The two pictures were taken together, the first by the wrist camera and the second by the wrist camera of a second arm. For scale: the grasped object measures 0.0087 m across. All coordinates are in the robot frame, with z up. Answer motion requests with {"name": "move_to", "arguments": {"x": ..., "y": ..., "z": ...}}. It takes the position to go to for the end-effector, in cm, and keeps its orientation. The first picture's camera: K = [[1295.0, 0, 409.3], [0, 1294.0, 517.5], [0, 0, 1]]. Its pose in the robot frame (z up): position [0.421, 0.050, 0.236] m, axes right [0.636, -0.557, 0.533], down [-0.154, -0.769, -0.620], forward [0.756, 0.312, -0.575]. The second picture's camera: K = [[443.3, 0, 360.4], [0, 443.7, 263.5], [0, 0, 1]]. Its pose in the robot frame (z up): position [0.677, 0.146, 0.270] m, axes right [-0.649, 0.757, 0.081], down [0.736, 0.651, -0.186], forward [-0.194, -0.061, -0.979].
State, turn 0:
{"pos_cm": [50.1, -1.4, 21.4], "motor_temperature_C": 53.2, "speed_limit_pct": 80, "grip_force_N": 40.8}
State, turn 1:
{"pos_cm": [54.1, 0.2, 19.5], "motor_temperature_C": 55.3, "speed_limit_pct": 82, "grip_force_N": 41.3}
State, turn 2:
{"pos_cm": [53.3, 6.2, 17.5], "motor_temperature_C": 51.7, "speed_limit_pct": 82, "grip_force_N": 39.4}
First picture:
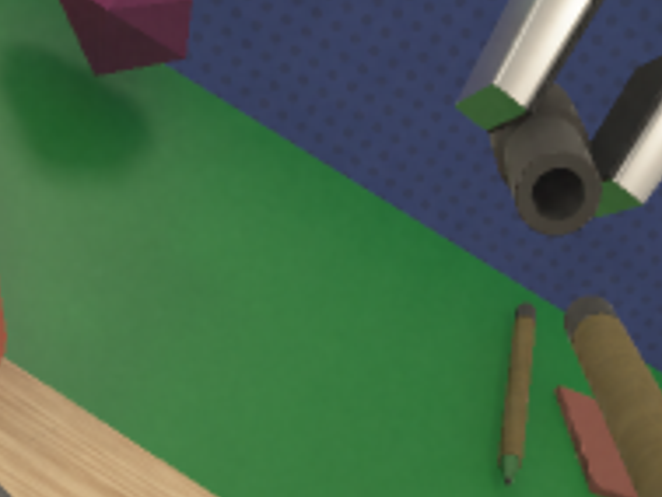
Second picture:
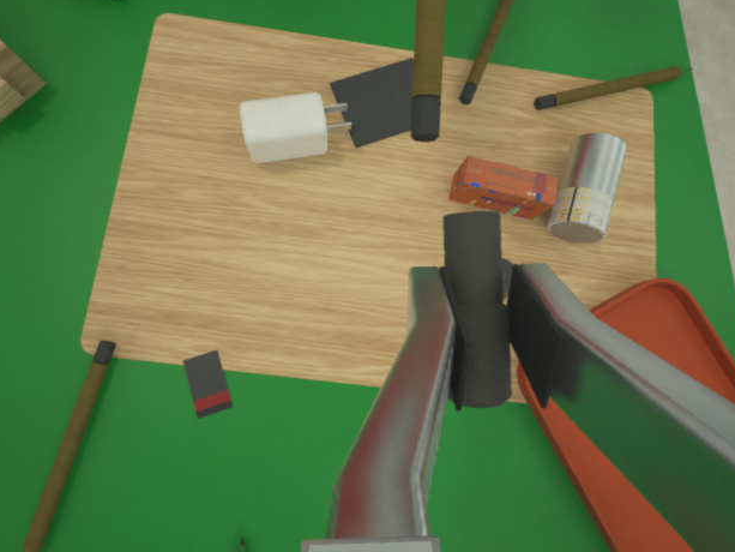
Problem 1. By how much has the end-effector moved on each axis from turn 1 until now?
[-0.8, 6.0, -2.0]
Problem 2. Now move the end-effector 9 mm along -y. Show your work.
Now at [53.3, 6.2, 17.5]
Move by [0.0, -0.9, 0.0]
x: 53.3 + 0.0 = 53.3
y: 6.2 - 0.9 = 5.3
z: 17.5 + 0.0 = 17.5
Answer: {"name": "move_to", "arguments": {"x": 53.3, "y": 5.3, "z": 17.5}}
